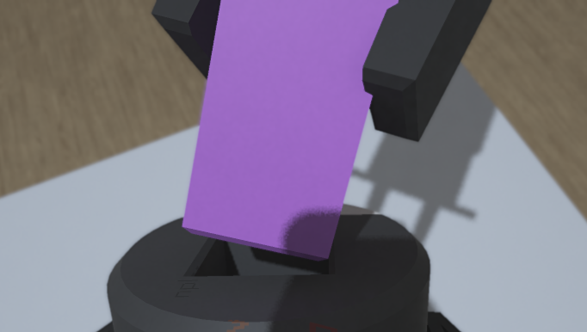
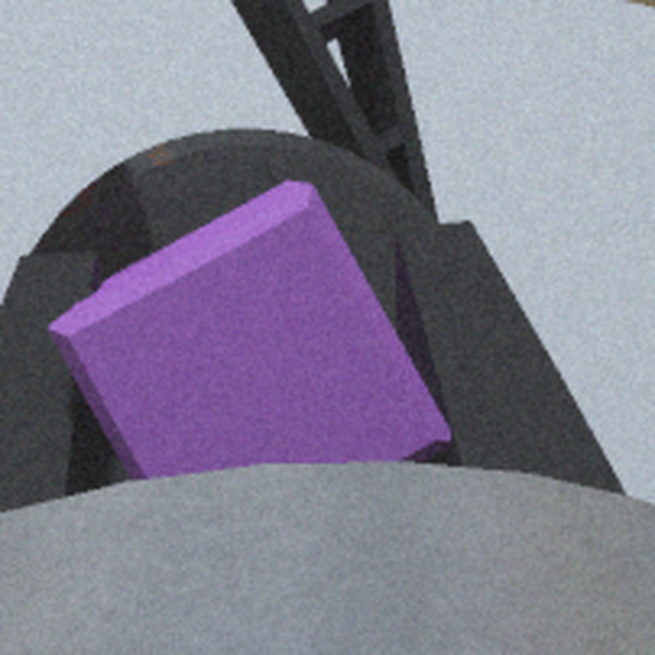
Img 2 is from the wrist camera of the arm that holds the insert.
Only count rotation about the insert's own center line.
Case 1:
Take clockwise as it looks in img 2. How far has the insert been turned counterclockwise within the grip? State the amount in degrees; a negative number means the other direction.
24.5

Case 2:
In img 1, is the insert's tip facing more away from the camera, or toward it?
away

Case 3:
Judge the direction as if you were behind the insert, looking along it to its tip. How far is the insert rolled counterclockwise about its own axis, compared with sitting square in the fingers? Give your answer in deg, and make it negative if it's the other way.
24.5

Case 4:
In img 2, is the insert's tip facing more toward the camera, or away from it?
away

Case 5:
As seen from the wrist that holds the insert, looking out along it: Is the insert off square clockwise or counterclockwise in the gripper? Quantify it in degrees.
24.5° counterclockwise

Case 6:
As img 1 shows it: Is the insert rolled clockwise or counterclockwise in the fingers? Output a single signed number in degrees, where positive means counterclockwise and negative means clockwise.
24.5
